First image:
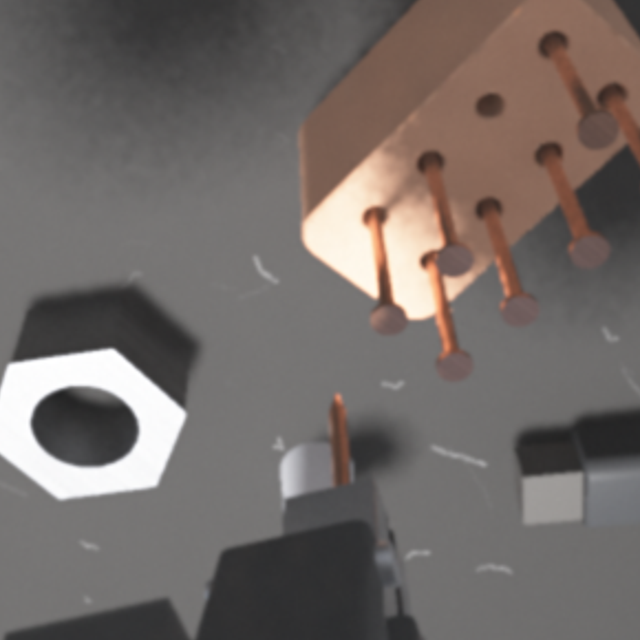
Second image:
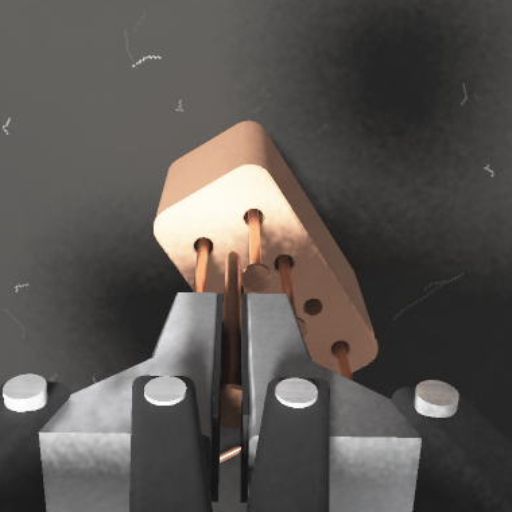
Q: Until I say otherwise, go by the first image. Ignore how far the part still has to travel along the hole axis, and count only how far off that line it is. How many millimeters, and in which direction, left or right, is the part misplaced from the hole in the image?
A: 32.1 mm, left
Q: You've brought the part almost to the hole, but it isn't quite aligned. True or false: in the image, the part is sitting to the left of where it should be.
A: True
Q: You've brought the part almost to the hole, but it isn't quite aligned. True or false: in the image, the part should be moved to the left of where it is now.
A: False
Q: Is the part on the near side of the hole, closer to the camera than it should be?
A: No
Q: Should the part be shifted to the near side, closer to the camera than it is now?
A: Yes
